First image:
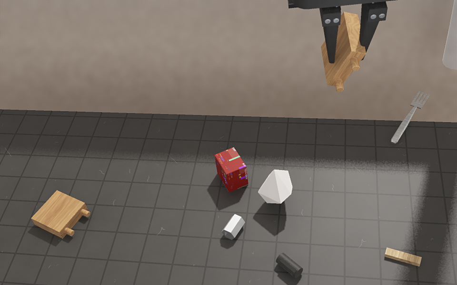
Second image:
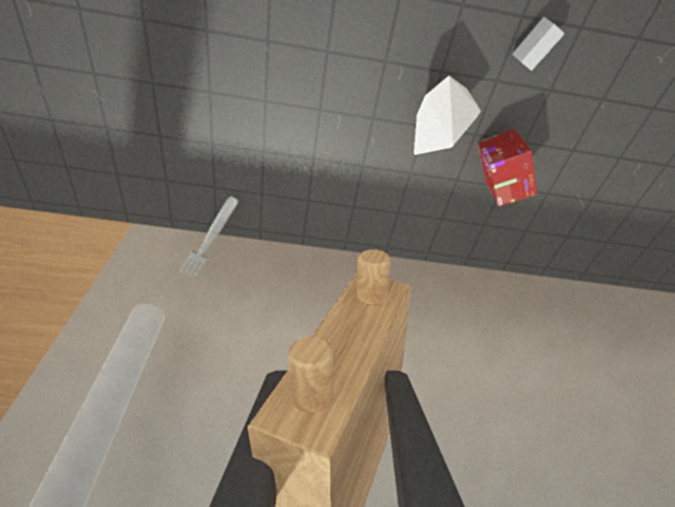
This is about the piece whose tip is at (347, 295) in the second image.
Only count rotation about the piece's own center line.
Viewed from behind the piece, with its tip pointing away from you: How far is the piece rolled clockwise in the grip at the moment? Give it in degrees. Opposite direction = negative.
-23

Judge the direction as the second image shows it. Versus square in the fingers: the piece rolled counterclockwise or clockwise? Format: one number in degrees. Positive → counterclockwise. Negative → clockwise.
-23

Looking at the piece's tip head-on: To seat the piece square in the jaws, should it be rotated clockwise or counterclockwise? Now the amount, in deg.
23 degrees counterclockwise

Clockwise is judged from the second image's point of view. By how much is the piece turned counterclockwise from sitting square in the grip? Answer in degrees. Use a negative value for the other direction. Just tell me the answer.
-23
